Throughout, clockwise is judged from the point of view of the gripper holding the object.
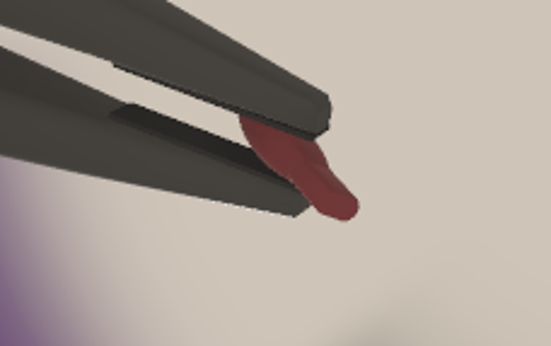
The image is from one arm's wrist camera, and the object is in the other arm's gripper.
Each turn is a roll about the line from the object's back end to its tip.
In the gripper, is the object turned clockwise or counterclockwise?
counterclockwise

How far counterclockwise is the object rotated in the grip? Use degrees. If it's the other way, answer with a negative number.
25
